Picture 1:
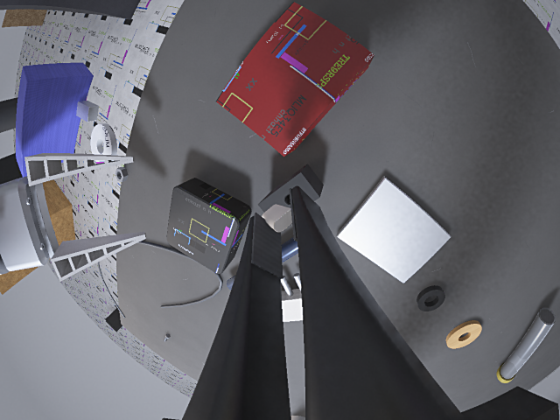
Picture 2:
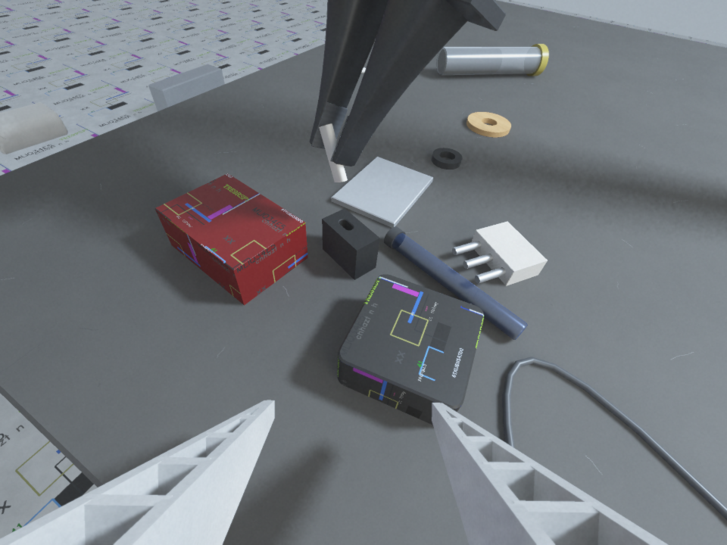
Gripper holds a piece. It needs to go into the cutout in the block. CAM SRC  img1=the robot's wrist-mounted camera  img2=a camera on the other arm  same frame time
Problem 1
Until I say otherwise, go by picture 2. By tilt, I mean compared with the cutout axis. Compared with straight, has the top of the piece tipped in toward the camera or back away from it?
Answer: It has tipped 27 degrees back away from the camera.

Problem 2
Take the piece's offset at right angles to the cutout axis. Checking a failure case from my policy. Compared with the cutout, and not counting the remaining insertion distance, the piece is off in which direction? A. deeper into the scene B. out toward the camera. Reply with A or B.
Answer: B

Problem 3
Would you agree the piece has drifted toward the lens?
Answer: Yes

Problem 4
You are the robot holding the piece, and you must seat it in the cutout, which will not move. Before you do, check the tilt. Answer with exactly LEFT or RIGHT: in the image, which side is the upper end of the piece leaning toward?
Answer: LEFT

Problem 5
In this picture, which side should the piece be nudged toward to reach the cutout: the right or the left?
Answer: It should be nudged toward the right.

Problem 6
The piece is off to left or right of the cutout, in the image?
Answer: Left
